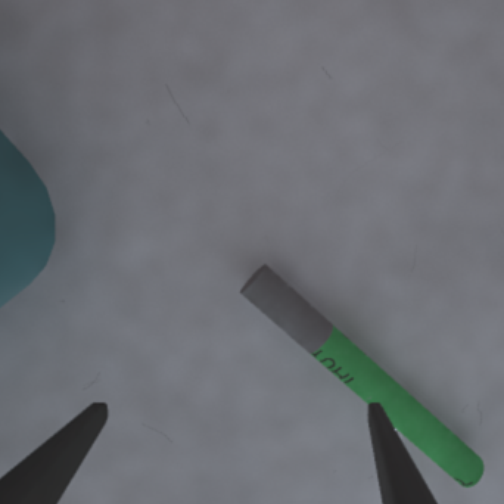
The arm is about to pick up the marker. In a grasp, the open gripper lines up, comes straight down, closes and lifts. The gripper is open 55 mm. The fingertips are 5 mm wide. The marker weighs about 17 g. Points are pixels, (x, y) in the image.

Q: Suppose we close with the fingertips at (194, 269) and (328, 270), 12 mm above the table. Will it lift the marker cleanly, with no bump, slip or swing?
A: No.
